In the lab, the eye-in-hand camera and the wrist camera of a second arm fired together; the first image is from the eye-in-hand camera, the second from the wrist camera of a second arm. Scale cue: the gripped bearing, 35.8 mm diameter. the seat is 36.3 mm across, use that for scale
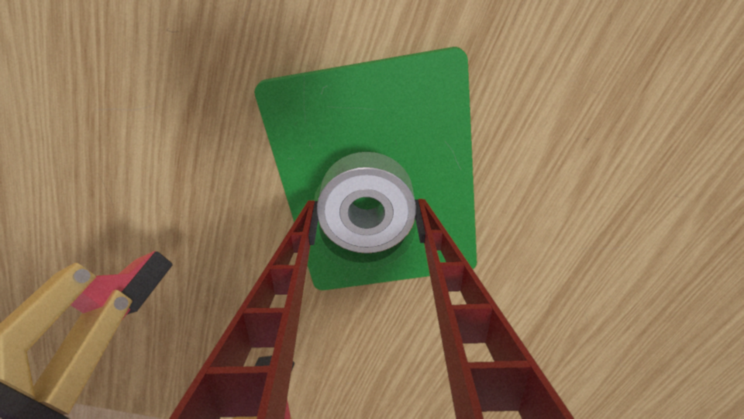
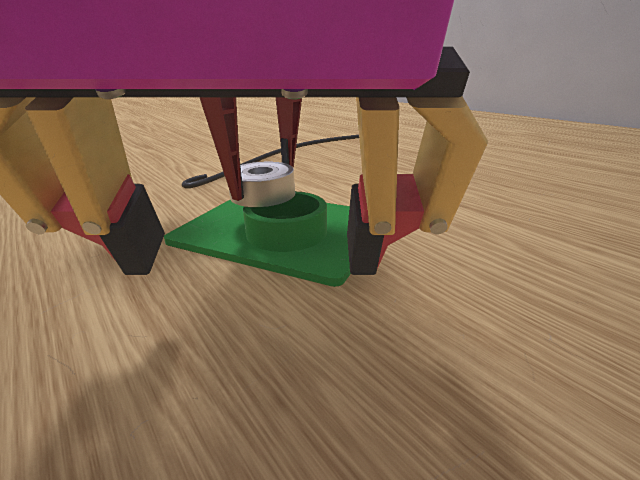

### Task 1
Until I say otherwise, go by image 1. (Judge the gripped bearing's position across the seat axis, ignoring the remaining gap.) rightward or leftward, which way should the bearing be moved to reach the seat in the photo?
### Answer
leftward
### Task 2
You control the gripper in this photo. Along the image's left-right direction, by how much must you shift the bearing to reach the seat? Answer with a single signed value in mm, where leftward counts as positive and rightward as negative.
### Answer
+1 mm
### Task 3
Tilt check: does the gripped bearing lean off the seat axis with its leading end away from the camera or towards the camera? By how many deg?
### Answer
away, 0.7°
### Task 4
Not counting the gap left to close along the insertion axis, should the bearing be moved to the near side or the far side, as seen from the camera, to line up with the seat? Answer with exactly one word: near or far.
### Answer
far
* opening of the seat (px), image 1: (363, 228)
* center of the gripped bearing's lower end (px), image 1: (366, 194)
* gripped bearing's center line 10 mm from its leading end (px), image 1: (366, 207)
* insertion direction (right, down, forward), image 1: [-0.01, -0.52, 0.85]
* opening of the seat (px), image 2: (285, 204)
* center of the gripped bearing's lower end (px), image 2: (263, 194)
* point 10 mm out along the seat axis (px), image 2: (284, 186)
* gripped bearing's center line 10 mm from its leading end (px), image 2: (261, 177)
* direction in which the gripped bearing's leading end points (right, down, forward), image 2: [0.04, 0.88, 0.47]
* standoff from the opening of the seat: 2 mm
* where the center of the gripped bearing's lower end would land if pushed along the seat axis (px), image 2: (263, 198)
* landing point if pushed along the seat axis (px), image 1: (366, 192)
